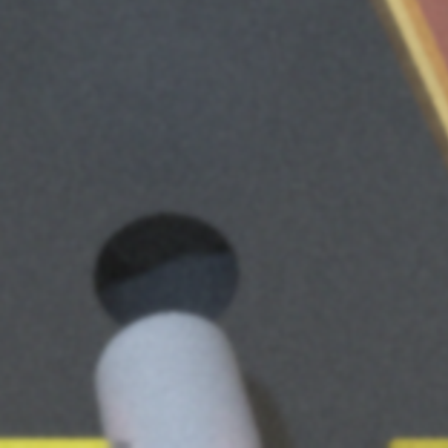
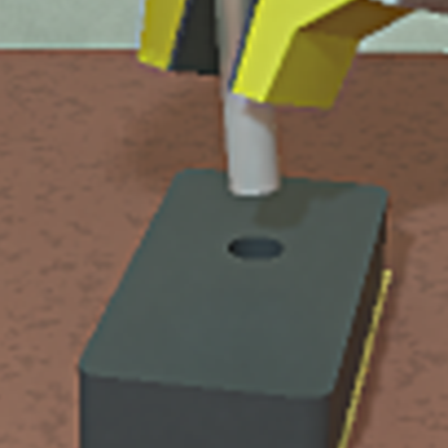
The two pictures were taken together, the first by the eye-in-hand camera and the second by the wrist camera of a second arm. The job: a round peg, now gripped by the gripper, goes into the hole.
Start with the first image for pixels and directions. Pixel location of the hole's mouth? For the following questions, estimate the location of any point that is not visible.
(166, 276)

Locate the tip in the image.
(165, 374)

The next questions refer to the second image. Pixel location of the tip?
(255, 186)

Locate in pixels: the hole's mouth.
(255, 248)

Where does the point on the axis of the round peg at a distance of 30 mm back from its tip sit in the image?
(241, 5)

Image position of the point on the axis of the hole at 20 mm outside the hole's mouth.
(259, 134)

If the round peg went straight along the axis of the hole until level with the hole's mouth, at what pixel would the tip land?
(253, 251)

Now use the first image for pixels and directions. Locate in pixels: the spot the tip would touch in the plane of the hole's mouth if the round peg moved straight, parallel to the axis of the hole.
(162, 259)

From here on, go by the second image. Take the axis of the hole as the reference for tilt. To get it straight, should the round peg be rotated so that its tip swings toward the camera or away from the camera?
Away from the camera

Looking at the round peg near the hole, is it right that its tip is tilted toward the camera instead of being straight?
Yes

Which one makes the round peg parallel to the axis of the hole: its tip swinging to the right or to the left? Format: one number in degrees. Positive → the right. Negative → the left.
-6

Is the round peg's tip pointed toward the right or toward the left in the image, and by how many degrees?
Toward the right, 6°

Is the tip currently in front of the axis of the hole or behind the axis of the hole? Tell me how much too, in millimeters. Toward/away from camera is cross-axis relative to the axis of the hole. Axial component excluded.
in front, 1.2 mm

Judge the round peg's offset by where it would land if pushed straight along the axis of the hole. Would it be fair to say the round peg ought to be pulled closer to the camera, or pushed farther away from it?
pushed

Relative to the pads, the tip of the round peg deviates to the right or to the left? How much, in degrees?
right, 11°
